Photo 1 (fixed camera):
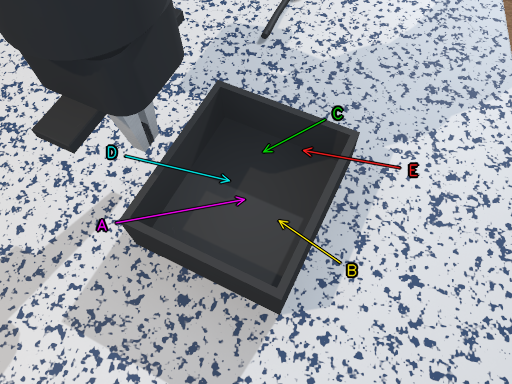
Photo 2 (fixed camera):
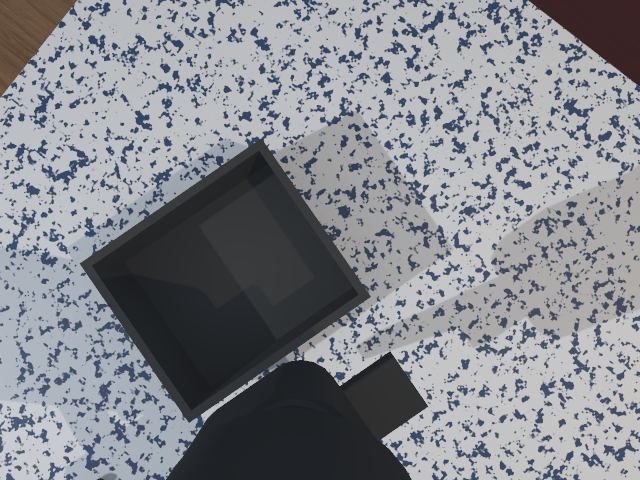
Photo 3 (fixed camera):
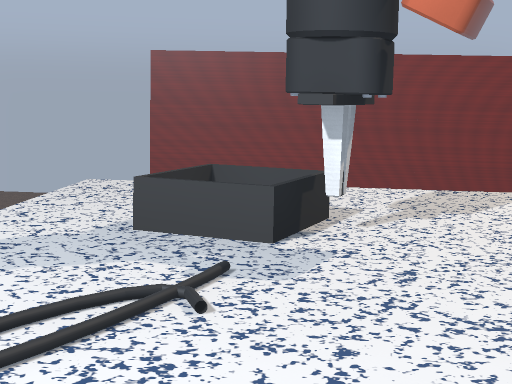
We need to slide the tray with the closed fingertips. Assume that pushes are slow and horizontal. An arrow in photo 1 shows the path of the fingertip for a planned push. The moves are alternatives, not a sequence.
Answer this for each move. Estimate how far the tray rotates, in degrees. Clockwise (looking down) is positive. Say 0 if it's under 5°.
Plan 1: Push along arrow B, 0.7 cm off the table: 0
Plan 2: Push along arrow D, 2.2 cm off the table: 0
